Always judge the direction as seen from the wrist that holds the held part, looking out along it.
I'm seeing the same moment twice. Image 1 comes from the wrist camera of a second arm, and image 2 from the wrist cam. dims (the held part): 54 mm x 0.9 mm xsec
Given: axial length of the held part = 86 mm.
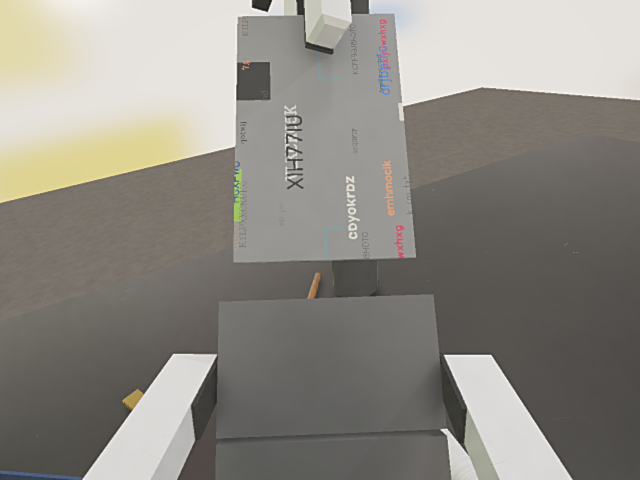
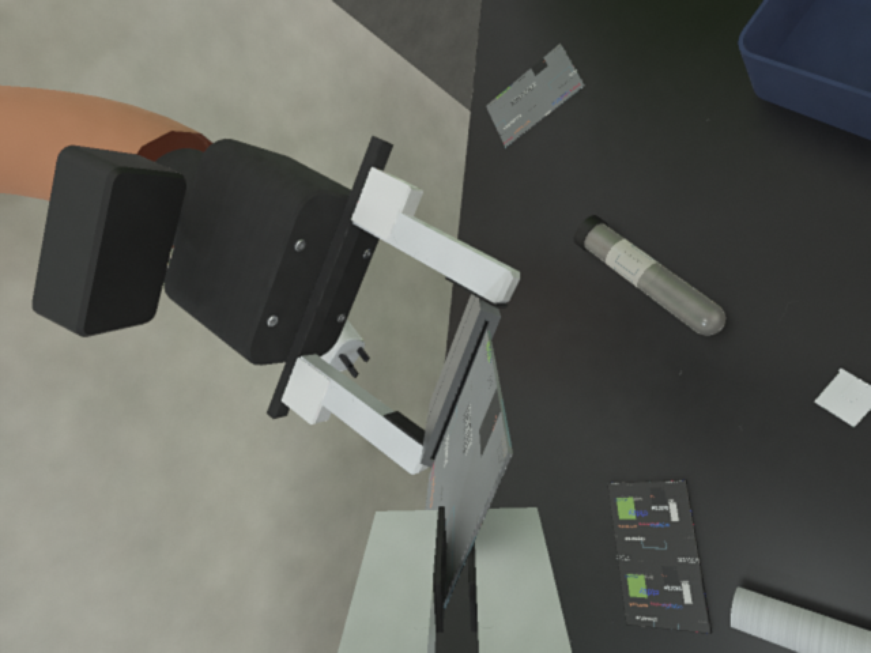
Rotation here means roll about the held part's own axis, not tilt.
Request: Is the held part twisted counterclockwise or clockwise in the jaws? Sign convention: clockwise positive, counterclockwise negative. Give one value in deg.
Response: +23

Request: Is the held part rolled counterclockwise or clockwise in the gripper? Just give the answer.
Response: clockwise
